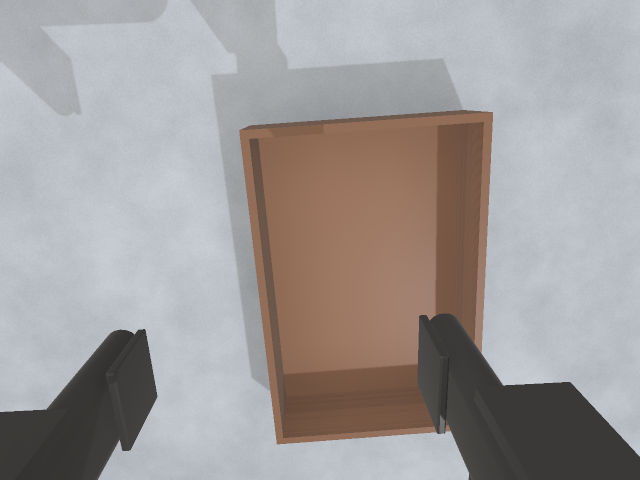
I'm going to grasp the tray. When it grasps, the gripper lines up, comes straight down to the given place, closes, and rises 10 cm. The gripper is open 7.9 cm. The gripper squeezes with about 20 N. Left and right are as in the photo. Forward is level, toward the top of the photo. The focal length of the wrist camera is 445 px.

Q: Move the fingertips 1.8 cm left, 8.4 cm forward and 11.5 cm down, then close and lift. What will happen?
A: The fingers miss it, and close on air.

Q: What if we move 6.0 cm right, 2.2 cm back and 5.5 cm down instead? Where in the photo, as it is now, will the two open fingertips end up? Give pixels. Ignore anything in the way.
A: (340, 332) and (521, 322)

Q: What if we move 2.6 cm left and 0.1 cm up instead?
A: (60, 366) and (329, 352)

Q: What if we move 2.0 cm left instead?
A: (84, 364) and (351, 350)

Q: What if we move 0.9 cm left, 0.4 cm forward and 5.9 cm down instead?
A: (175, 274) and (363, 265)

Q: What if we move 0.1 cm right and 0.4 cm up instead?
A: (150, 370) and (423, 356)

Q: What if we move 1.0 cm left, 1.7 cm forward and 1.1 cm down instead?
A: (124, 294) and (380, 281)

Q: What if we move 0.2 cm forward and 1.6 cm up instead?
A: (131, 391) and (432, 375)
